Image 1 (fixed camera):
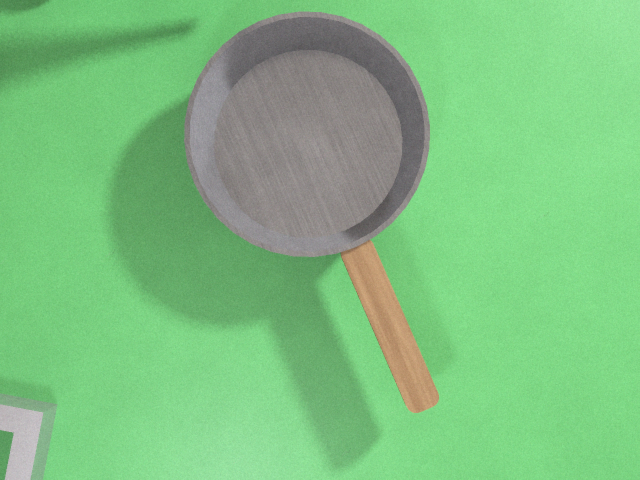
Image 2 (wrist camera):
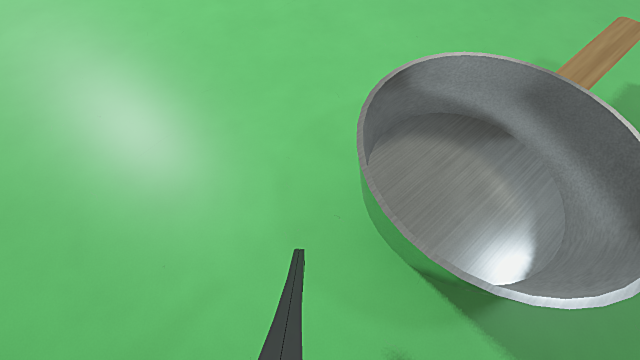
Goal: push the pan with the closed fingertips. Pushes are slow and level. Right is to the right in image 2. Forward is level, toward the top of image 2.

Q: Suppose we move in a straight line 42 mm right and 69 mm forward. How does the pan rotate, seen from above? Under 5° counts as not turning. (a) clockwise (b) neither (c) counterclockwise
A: a

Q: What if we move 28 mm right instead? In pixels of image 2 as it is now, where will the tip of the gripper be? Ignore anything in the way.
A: (362, 254)

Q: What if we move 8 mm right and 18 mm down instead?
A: (318, 262)
